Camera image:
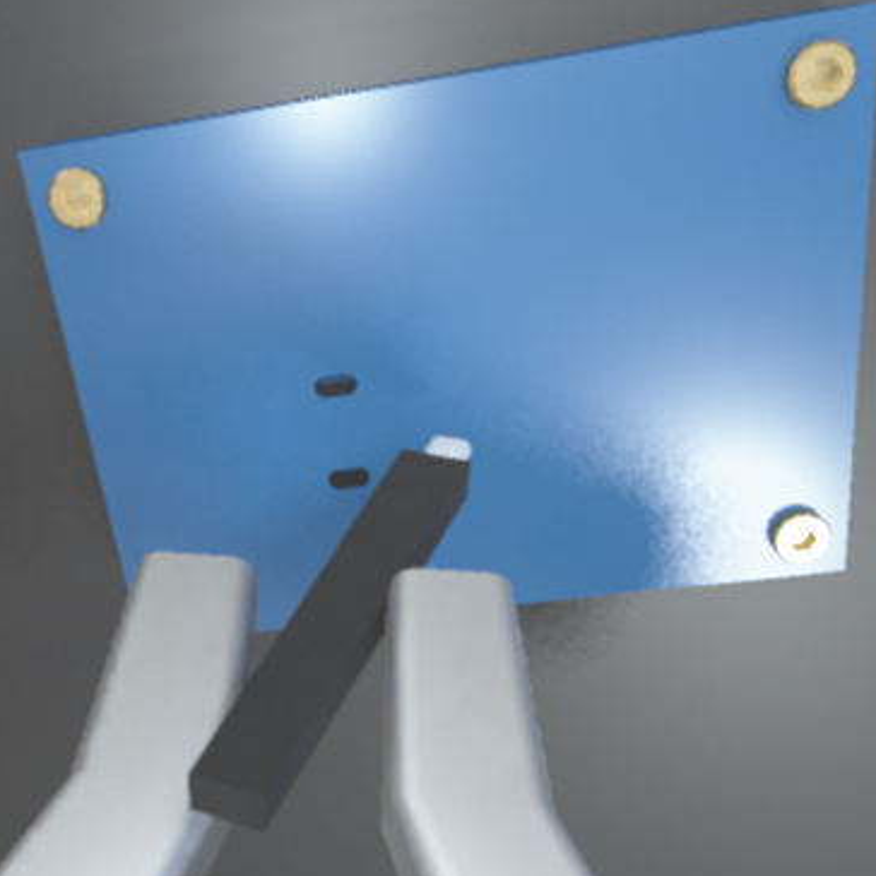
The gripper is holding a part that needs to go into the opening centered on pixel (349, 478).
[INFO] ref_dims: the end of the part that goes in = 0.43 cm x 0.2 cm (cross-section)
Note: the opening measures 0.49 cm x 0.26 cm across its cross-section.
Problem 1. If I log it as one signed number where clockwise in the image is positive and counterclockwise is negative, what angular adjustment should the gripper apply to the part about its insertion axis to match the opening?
-11.5°
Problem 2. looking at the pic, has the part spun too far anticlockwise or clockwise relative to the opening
clockwise
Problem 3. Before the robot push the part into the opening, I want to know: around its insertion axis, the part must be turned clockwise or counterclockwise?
Counterclockwise
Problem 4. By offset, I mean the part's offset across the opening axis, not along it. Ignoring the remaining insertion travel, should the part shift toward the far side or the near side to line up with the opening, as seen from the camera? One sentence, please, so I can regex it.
It should shift toward the far side.
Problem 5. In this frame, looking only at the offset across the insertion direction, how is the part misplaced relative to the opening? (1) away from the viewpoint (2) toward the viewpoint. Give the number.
2
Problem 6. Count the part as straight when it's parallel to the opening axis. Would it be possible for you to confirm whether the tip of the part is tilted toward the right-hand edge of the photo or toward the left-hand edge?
It is tilted toward the right-hand edge.
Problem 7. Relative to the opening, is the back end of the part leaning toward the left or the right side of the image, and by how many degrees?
Toward the left side, 17.9 degrees
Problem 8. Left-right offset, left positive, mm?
-11.5 mm
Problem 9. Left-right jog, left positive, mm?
11.5 mm
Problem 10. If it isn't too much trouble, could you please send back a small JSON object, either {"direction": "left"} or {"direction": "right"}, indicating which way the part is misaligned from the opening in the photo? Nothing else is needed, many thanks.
{"direction": "right"}
